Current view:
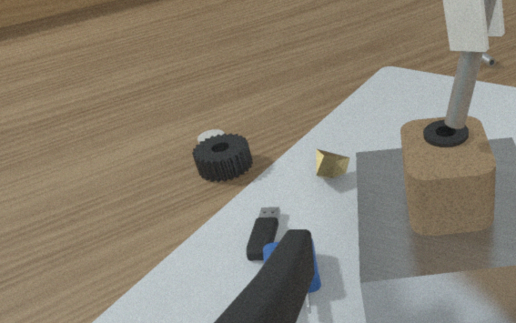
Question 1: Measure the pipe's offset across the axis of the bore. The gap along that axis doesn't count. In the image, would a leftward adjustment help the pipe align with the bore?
Yes
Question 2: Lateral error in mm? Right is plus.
4 mm
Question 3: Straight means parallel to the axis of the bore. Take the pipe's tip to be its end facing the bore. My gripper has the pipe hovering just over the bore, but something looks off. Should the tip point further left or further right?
Further right.
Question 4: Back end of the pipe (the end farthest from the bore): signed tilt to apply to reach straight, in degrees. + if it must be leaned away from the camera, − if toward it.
-4°
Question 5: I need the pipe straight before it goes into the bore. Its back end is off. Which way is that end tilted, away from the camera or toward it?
Away from the camera.
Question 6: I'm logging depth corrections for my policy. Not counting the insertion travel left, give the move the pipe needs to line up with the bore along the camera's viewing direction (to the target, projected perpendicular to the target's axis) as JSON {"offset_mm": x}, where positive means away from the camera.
{"offset_mm": 7}
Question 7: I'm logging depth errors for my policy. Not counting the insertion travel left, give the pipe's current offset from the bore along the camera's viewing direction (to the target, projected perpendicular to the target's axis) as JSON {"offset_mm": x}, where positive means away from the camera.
{"offset_mm": -7}
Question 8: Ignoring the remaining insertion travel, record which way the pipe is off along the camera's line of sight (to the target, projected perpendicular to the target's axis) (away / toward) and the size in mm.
Toward, 7 mm
